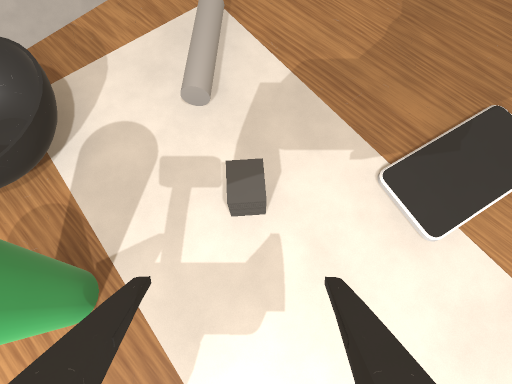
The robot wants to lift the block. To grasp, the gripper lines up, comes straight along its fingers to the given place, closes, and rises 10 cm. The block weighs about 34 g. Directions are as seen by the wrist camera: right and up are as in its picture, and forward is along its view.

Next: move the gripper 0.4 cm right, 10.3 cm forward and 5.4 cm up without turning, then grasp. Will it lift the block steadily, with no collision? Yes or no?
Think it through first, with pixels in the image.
Open fingertips: (201, 175) and (299, 175)
Their height above the table: 2.3 cm
Way in: clear.
The fingers overlap it by 1.8 cm from their tips.
Width at the pads: 2.9 cm
Once gripped, the pads press on it head-on.
Weight: about 34 g
Center of mass: (246, 188)
The pads can hold that.
Answer: Yes

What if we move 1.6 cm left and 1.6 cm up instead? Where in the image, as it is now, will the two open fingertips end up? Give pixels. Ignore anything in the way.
(116, 245) and (290, 245)

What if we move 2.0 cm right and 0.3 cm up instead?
(193, 273) and (367, 273)
